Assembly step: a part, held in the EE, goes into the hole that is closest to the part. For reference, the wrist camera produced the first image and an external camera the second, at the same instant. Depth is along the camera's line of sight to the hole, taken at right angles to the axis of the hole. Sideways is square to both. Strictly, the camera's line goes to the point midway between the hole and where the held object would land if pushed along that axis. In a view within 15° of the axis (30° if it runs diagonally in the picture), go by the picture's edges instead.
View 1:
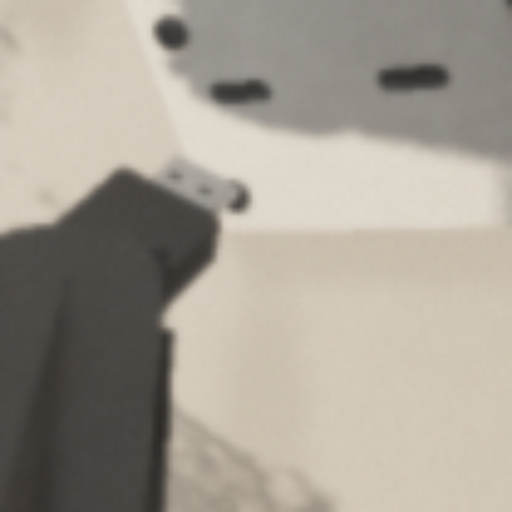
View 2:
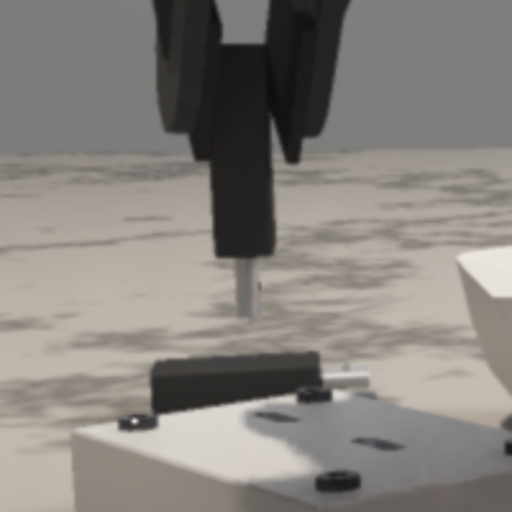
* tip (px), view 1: (205, 175)
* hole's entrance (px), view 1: (239, 92)
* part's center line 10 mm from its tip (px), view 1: (152, 226)
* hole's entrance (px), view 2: (276, 417)
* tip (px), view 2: (249, 315)
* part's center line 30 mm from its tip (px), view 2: (236, 47)
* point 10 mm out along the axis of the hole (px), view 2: (271, 330)
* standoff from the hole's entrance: 12 mm
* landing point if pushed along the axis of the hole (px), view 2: (255, 423)
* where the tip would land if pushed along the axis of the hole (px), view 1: (260, 117)
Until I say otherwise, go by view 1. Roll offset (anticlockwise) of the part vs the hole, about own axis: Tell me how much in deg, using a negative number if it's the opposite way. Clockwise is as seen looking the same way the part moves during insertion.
-29.7
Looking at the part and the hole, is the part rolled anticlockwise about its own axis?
no
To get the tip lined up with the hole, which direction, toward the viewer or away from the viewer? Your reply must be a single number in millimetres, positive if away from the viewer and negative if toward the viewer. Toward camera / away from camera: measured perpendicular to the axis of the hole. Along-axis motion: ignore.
-1
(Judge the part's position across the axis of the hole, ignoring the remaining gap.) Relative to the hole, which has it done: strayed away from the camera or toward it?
away
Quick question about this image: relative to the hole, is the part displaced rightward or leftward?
It's displaced rightward.
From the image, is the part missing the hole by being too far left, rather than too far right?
No
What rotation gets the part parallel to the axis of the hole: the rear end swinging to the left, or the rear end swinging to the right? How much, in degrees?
right, 2.0°
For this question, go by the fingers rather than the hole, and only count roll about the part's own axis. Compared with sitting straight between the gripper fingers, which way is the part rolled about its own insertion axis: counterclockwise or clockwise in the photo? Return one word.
clockwise
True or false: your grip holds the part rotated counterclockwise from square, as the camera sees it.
False
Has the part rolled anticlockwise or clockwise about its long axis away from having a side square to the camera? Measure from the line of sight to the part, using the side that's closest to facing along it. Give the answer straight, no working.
anticlockwise
